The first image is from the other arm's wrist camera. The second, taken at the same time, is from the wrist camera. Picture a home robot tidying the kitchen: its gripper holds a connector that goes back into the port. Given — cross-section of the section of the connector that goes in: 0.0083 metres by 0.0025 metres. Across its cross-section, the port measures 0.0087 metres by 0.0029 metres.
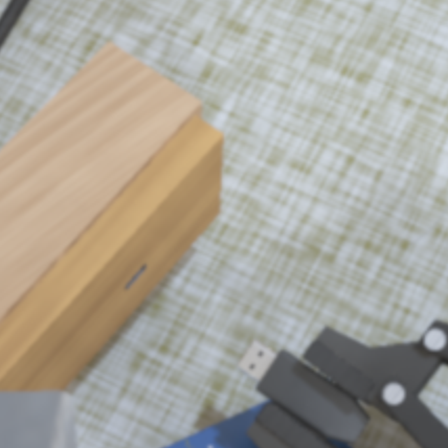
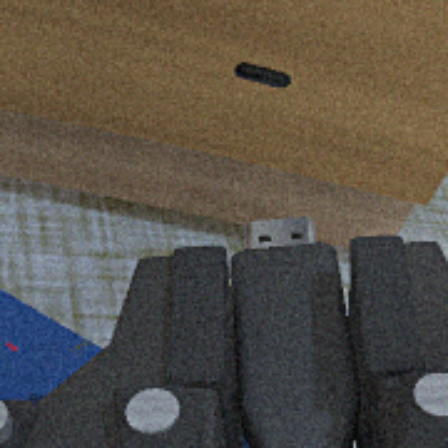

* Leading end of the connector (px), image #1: (245, 353)
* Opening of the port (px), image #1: (135, 276)
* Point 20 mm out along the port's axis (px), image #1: (199, 322)
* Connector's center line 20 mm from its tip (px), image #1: (314, 399)
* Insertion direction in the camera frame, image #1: [-0.79, -0.57, 0.22]
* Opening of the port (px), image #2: (262, 75)
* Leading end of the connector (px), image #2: (278, 225)
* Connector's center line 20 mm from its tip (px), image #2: (294, 358)
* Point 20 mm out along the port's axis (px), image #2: (269, 157)
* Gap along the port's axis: 34.1 mm
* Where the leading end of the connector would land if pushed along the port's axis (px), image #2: (265, 70)
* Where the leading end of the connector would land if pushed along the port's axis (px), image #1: (136, 275)
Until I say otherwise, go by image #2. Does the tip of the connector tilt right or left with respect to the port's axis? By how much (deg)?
1° left
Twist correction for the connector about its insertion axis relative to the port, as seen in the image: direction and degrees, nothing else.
clockwise 22°
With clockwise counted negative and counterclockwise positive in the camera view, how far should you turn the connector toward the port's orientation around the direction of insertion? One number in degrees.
-22°
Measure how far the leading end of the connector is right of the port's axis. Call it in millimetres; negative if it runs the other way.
+0.4
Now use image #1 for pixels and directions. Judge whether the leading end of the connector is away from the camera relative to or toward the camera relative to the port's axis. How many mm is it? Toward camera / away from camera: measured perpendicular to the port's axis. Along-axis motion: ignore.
0.8 mm toward
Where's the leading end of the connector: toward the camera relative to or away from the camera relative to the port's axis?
Toward
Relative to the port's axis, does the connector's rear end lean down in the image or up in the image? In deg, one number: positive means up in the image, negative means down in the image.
+1
